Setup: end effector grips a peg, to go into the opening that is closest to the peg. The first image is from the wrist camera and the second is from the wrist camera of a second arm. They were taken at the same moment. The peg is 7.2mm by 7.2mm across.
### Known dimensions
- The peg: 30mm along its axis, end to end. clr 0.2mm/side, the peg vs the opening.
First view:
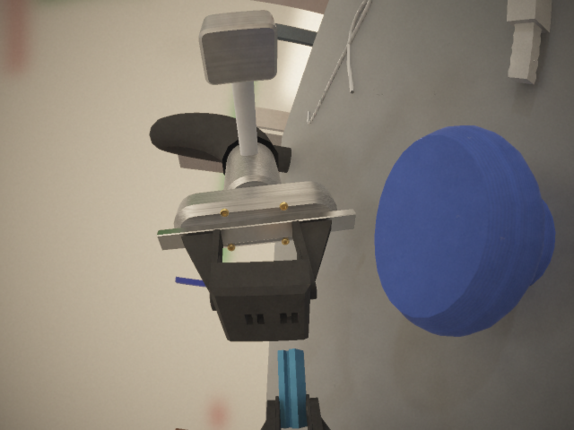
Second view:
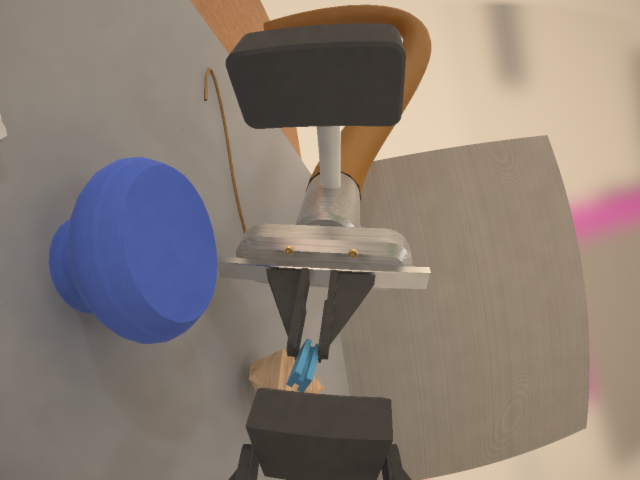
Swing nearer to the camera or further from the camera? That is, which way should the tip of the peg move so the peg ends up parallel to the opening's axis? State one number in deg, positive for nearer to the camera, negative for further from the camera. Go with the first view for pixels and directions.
-19.0
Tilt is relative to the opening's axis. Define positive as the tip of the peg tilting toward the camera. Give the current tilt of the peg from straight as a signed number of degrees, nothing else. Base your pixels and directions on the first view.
19.0
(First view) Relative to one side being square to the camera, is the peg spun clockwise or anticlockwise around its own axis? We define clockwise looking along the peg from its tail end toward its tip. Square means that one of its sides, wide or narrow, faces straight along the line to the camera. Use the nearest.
Anticlockwise
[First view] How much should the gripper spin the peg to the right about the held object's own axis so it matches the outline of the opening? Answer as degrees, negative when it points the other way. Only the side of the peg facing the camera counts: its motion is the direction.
28.5
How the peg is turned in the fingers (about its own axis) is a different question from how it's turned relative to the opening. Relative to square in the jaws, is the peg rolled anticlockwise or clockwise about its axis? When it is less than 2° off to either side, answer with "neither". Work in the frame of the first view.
Anticlockwise
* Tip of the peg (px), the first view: (290, 350)
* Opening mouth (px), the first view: (289, 318)
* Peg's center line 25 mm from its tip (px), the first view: (293, 415)
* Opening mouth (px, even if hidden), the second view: (291, 416)
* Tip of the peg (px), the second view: (298, 382)
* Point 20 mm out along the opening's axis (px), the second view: (300, 373)
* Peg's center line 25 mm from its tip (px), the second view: (308, 352)
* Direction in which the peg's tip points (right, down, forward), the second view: [-0.11, 0.12, -0.99]
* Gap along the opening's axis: 15.3 mm
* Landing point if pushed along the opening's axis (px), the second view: (291, 416)
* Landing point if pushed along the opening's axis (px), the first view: (289, 318)
